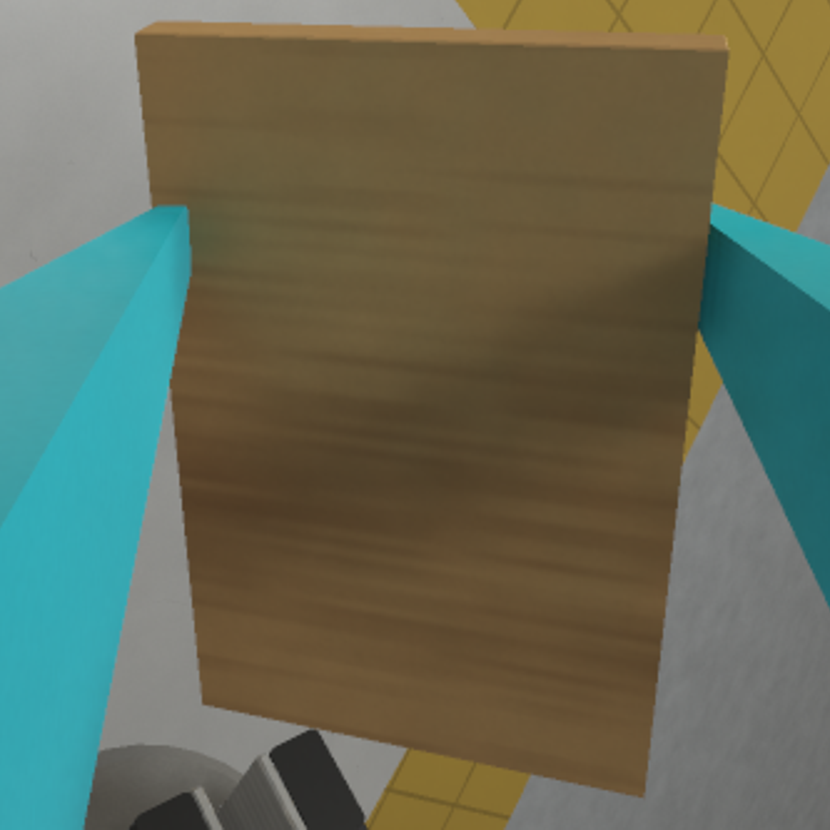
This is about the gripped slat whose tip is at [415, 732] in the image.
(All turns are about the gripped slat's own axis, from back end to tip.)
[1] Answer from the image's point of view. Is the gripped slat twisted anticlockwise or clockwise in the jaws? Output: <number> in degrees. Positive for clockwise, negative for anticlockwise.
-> 15
